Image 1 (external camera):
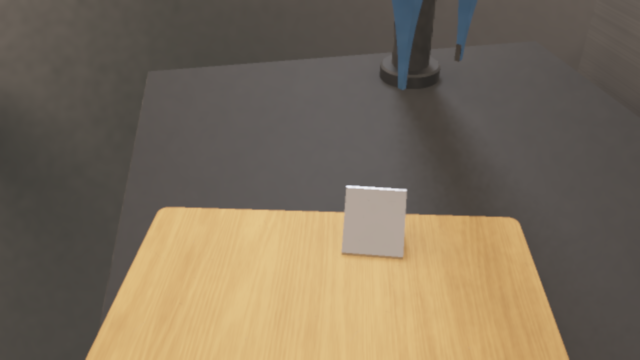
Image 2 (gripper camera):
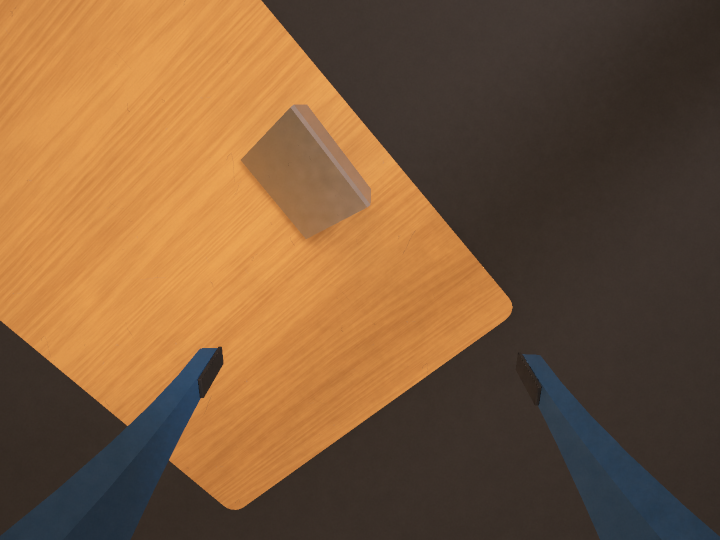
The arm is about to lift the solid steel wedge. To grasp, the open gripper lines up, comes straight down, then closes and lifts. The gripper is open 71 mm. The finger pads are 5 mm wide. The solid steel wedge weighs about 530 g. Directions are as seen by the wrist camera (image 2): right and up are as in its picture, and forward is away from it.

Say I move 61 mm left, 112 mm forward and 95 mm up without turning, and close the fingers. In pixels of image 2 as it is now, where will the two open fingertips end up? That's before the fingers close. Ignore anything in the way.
(163, 115) and (310, 117)

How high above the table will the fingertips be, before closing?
32 mm

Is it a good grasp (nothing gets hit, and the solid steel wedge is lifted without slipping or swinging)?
No.

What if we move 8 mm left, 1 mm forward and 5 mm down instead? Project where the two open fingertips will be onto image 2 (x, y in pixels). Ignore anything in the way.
(193, 374) and (483, 380)

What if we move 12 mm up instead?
(223, 306) and (516, 312)

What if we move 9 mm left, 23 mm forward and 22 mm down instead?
(214, 415) and (458, 421)

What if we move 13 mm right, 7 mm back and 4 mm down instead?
(270, 376) and (584, 382)
